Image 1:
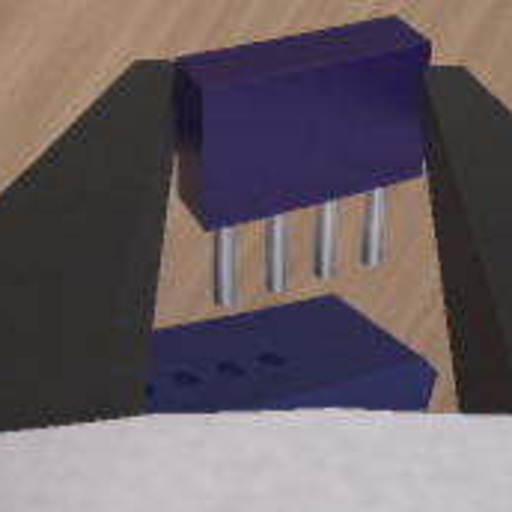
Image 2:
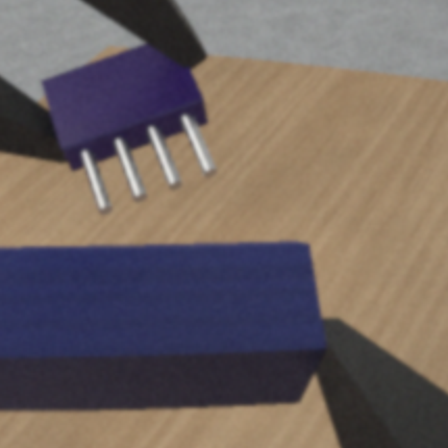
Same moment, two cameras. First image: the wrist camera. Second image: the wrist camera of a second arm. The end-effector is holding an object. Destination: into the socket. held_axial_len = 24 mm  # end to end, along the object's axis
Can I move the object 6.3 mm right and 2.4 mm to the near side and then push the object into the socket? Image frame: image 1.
Not yet. That move goes the wrong way. Swing the object's rear end 10° right and 10° to the far side, pivoting on its leading end. Roll it 12° counterclockwise, as seen from its rear end. Shift the object 6.3 mm left and 2.4 mm to the near side. Then slide it straight in.

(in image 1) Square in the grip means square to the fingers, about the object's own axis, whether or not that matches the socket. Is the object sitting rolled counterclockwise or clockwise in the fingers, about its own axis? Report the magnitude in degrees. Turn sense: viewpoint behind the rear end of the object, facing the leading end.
counterclockwise, 27°
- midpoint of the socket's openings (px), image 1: [208, 371]
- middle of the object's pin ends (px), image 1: [299, 279]
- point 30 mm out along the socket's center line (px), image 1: [274, 84]
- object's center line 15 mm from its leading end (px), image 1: [303, 143]
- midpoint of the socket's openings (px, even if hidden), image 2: [114, 270]
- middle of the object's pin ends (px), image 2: [158, 192]
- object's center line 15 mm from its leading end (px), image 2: [127, 112]
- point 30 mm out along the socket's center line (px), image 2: [110, 101]
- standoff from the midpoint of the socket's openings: 10.8 mm
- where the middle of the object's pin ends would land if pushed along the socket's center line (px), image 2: [162, 259]
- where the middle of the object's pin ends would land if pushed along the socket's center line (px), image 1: [276, 373]

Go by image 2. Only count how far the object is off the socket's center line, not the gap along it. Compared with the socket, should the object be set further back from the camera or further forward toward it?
Further back

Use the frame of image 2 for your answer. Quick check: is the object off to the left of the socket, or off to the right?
It's off to the right.

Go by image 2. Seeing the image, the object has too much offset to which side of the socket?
The right
